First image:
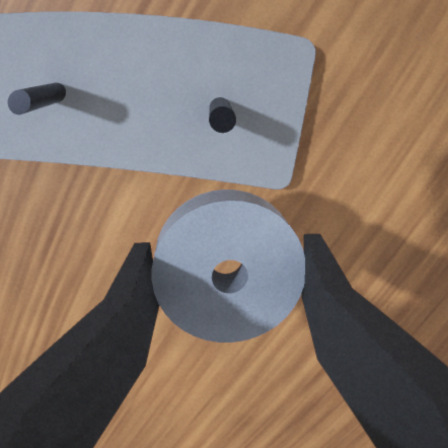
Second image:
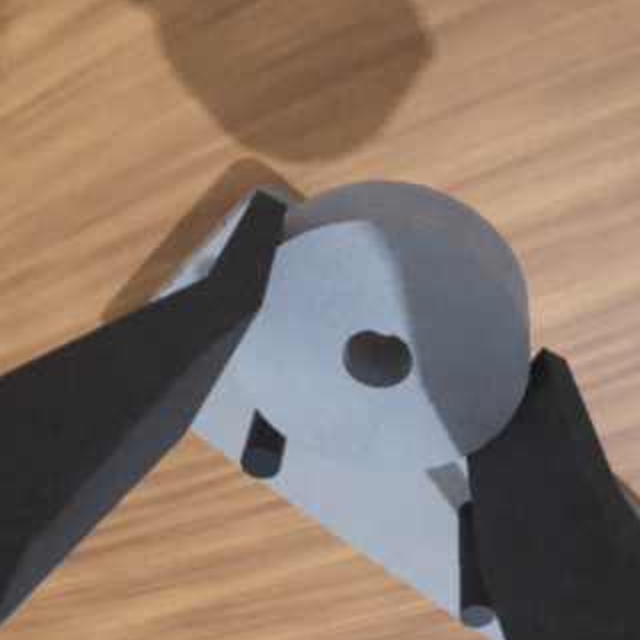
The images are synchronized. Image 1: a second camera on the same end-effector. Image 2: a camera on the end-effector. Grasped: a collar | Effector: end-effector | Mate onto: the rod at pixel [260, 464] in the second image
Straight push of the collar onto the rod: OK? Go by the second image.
Not yet. Tilt the collar's rear end 4.4° to the right and 2.8° nearer to the camera, pivoting on its leading end. Move the collar 16.4 mm to the left and 38.3 mm further from the camera. Then push it straight on.
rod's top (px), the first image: (222, 119)
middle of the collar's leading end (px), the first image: (225, 258)
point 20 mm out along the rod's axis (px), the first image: (224, 130)
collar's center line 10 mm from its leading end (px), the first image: (228, 271)
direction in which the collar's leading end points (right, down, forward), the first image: [-0.02, -0.40, 0.91]
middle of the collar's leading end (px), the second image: (388, 308)
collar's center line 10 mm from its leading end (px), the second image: (380, 344)
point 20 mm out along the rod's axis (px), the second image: (240, 541)
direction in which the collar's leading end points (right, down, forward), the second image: [0.19, -0.55, 0.81]
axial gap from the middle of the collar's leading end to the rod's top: 2.1 mm
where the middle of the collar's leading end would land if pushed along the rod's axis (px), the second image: (389, 301)
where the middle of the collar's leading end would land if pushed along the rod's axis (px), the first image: (225, 255)
